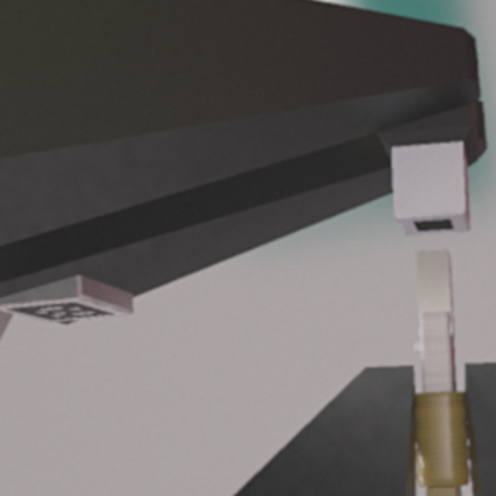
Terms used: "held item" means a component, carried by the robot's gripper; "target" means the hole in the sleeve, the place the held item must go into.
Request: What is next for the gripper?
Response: It's lined up and straight, so guide it straight in.
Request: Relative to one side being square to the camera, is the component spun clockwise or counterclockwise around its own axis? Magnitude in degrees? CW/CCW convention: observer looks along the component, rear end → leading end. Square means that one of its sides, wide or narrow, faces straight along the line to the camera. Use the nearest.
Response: 6 deg counterclockwise
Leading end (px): (434, 254)
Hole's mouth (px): (434, 225)
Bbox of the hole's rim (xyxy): [413, 219, 453, 231]
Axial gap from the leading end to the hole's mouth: 4.0 mm
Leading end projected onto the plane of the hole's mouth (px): (432, 225)
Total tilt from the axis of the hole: 0 deg
